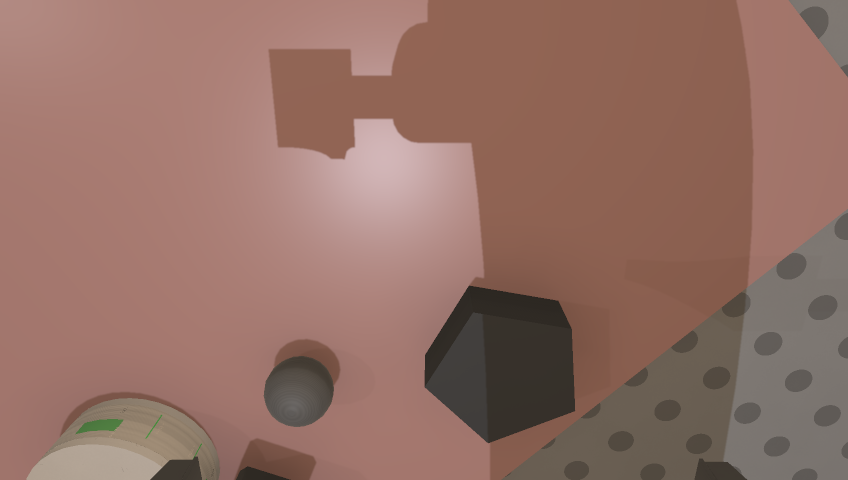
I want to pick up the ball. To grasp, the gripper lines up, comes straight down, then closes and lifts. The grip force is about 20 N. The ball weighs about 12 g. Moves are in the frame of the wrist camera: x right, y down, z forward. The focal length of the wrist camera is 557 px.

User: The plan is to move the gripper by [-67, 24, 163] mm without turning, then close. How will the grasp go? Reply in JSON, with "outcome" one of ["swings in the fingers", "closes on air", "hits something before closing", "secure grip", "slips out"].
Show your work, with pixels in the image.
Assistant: Open fingertips: [197, 385] and [401, 386]
Their height above the table: 13 mm
Way in: clear.
The fingers overlap it by 21 mm from their tips.
Width at the pads: 33 mm
Once gripped, the pads press on it head-on.
Weight: about 12 g
Center of mass: [299, 390], 0 mm horizontally from the middle of where it's gripped
The pads can hold that.
Answer: {"outcome": "secure grip"}

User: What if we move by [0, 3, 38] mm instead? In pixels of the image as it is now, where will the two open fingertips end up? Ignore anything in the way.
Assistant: [256, 425] and [628, 427]

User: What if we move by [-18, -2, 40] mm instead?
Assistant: [196, 405] and [561, 406]
